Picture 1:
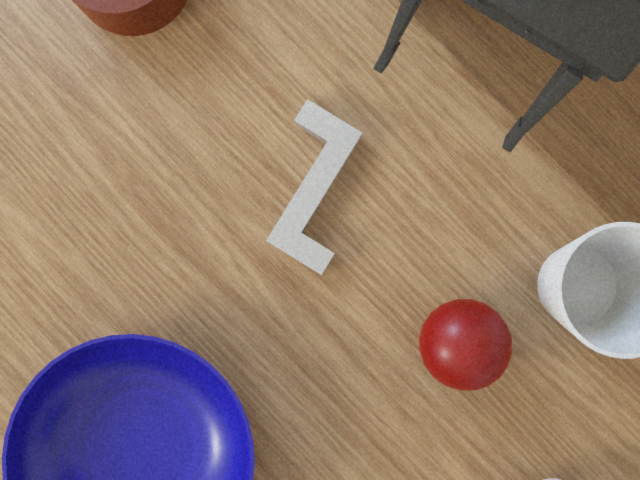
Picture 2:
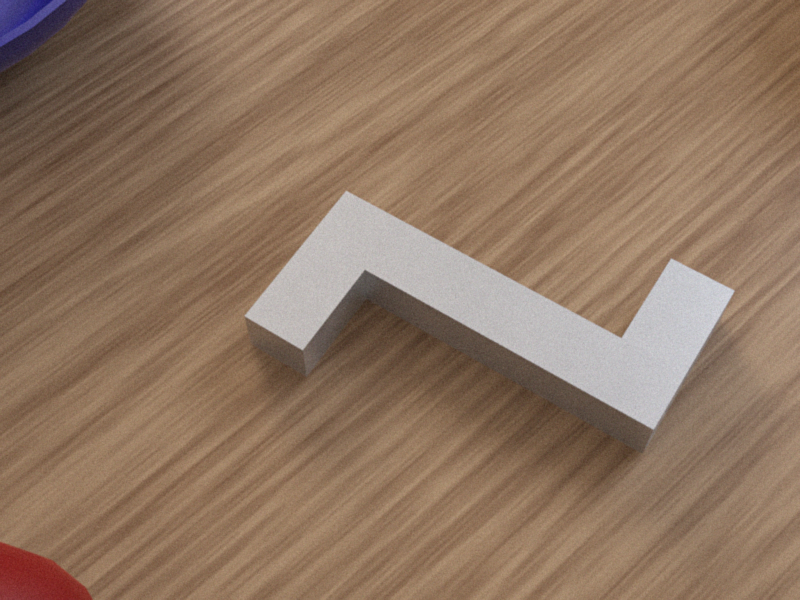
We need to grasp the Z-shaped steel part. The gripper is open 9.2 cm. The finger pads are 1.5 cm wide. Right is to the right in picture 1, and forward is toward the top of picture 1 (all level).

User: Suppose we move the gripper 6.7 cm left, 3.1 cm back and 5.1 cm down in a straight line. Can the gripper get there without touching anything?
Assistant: Yes
